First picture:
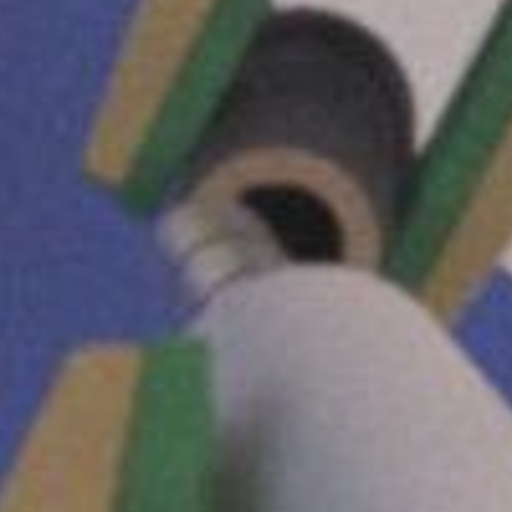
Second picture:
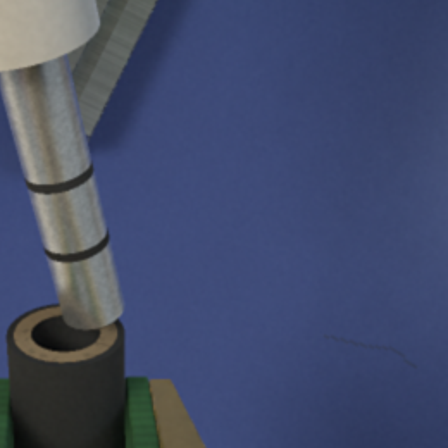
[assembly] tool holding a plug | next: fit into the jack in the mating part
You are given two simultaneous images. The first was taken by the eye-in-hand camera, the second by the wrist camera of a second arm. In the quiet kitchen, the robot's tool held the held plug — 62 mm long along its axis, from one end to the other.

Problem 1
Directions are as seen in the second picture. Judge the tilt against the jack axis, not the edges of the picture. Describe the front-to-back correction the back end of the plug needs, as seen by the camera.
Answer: Leaning away from the camera
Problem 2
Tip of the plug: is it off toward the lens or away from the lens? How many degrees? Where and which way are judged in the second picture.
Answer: Away from the lens, 5°
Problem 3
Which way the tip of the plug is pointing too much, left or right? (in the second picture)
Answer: It points too much to the right.
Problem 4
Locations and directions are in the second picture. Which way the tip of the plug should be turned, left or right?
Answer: It should be turned to the left.
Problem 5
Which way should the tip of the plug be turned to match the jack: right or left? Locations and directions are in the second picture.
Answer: Left
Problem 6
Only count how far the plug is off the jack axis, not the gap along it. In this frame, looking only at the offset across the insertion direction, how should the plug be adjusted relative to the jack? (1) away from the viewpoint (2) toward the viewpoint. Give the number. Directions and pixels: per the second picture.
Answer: 2
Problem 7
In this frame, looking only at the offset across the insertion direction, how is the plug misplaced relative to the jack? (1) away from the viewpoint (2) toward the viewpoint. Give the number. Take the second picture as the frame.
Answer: 1
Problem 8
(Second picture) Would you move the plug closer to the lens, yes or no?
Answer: Yes
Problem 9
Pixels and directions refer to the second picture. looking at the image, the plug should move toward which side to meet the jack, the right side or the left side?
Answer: the left side
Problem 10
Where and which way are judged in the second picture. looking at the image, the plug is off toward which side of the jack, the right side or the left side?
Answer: the right side
